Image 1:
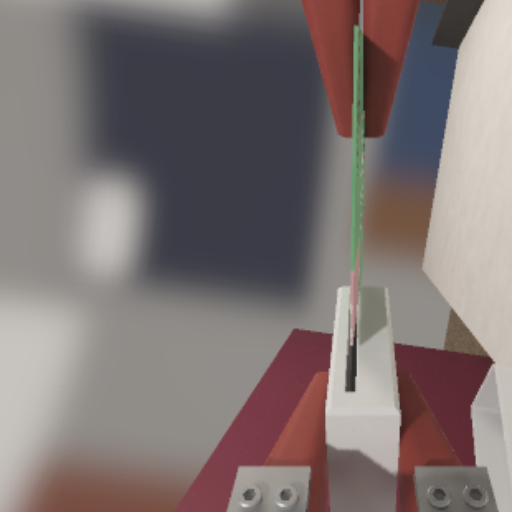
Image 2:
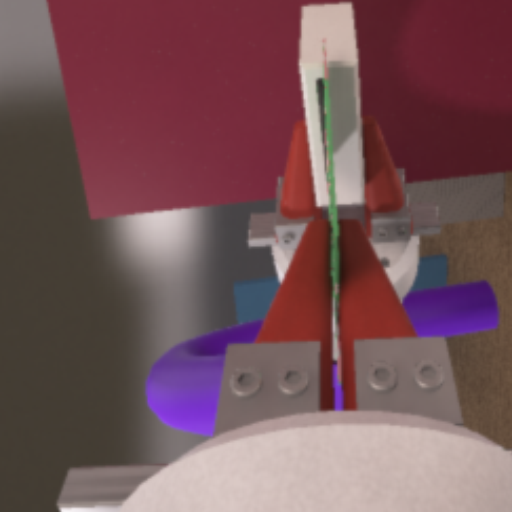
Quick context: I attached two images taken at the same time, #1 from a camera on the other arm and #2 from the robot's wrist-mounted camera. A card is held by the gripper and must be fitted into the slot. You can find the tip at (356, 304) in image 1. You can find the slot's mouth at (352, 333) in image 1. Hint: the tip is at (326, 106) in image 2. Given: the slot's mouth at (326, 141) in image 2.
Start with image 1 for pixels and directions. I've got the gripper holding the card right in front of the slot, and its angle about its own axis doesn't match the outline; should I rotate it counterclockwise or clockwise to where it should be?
Rotate it 3° counterclockwise.
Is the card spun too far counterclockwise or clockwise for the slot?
Clockwise
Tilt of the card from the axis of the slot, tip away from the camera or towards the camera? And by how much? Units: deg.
Towards, 2 degrees
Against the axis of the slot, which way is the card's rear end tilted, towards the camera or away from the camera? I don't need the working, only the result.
Away
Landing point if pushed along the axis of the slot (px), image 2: (325, 104)
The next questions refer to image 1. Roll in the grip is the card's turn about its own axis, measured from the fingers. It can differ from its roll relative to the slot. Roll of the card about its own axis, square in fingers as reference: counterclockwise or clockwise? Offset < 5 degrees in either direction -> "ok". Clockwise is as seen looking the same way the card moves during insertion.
ok
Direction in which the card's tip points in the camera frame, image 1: [-0.02, 0.90, 0.43]
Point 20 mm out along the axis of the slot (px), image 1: (352, 279)
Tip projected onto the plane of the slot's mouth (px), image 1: (356, 307)
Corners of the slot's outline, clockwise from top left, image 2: (315, 79), (324, 78), (335, 194), (328, 195)
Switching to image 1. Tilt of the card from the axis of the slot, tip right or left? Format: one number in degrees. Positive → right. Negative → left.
-1
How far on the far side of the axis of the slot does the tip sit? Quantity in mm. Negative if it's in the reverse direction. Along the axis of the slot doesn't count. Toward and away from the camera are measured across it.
+17
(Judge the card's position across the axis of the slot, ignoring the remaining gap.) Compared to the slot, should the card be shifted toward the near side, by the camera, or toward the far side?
Toward the near side, 17 mm.
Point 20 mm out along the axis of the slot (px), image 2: (327, 178)
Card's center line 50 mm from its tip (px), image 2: (331, 206)
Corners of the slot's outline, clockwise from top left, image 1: (350, 292), (358, 292), (355, 391), (345, 391)
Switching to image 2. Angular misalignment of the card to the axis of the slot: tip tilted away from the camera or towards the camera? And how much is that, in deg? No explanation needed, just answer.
Away, 2 degrees
